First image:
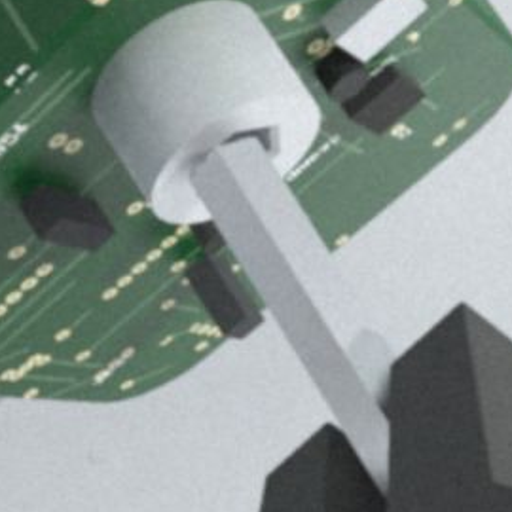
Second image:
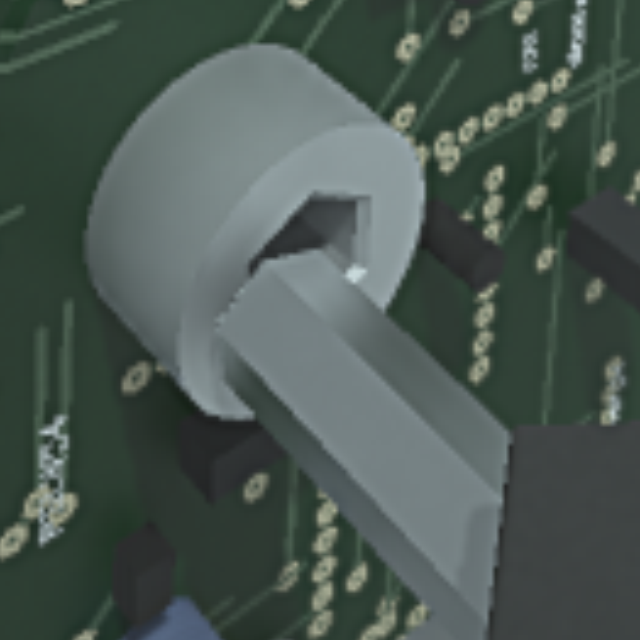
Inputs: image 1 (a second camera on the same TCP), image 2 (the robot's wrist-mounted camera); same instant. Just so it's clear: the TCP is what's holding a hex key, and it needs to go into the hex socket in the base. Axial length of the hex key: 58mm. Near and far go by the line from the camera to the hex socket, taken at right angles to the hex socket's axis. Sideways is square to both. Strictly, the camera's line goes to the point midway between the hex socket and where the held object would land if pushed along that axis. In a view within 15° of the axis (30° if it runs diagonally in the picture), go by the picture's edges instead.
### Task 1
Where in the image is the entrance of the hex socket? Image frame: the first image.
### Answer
[237, 161]
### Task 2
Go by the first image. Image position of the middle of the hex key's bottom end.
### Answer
[224, 162]
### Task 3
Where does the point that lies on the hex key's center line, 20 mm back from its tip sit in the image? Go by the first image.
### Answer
[348, 360]
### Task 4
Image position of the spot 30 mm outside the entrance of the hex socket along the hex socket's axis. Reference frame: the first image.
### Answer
[425, 448]
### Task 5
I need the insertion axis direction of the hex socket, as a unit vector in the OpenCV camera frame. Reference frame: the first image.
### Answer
[-0.54, -0.83, 0.17]
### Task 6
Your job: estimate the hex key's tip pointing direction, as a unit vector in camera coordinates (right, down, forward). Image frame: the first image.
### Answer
[-0.52, -0.84, 0.17]
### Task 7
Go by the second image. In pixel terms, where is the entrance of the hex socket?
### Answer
[309, 268]
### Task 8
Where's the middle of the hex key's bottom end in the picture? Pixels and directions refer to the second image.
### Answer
[267, 309]
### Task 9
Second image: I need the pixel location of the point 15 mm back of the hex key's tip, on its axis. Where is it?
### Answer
[440, 487]
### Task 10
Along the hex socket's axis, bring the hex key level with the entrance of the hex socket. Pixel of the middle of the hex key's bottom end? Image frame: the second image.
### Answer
[255, 297]
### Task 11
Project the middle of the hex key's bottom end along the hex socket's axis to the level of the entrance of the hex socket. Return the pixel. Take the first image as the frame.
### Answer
[217, 152]
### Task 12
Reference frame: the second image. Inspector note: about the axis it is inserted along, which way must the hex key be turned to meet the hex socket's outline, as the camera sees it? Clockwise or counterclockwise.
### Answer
clockwise
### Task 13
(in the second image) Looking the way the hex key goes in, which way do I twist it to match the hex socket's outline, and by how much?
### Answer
Clockwise, 11°
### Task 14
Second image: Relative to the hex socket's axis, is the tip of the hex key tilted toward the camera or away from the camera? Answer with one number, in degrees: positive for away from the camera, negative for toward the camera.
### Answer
-1
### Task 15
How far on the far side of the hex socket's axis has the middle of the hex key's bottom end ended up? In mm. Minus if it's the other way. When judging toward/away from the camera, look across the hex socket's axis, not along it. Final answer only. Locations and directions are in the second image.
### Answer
-2.1
